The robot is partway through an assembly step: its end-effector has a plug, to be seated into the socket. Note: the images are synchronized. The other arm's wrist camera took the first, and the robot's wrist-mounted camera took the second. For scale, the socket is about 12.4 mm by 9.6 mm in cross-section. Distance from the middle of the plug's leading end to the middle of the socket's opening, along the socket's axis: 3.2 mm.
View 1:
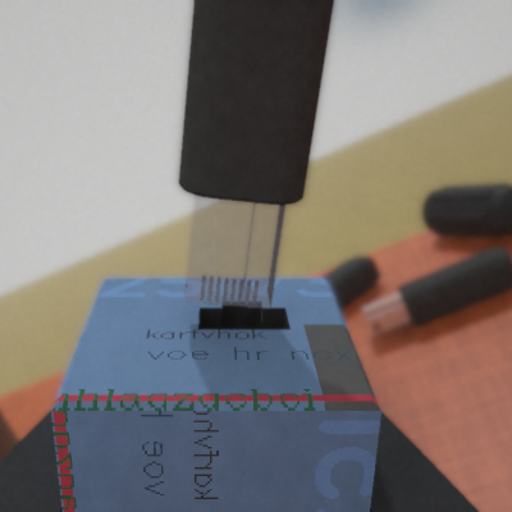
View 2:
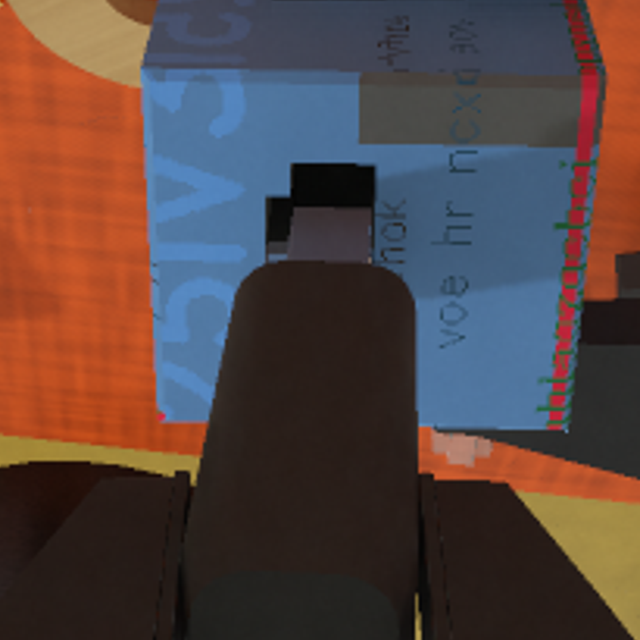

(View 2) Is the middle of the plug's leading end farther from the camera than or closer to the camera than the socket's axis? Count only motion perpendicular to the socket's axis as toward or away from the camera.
farther
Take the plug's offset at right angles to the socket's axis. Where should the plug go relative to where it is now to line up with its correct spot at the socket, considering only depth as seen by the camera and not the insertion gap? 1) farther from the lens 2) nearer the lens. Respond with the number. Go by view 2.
2
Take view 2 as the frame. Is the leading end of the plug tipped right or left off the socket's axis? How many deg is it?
2° right
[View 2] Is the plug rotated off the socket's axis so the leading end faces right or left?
right
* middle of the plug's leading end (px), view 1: (226, 297)
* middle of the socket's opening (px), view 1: (243, 318)
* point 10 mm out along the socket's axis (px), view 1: (244, 250)
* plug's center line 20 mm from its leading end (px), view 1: (244, 150)
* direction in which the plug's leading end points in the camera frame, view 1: [-0.10, 0.92, 0.39]
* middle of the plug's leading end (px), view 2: (331, 268)
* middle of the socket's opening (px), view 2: (332, 226)
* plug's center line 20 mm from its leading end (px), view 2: (321, 380)
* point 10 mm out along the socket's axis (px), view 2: (330, 286)
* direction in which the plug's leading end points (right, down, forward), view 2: [0.06, -0.44, 0.89]
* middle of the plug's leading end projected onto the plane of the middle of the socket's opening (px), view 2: (332, 249)
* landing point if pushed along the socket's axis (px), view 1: (226, 318)
